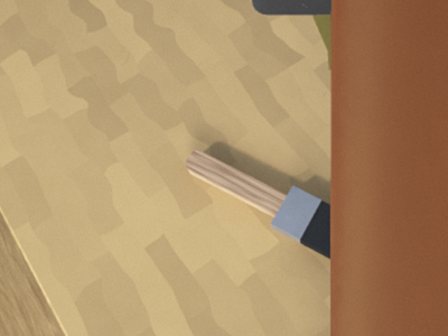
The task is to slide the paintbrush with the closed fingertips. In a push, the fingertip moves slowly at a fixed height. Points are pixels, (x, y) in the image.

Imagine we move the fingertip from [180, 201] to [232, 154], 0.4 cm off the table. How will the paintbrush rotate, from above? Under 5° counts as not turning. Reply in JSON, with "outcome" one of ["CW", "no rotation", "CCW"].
{"outcome": "CW"}
